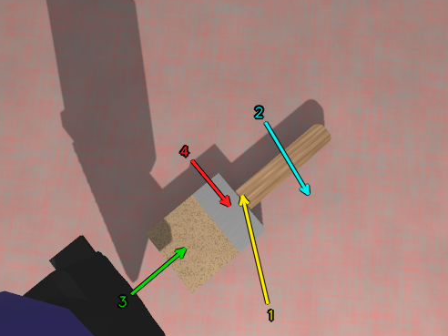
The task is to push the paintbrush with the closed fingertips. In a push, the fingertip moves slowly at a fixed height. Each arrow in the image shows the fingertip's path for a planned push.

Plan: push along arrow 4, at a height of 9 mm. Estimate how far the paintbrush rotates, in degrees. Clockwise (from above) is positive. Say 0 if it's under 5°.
0
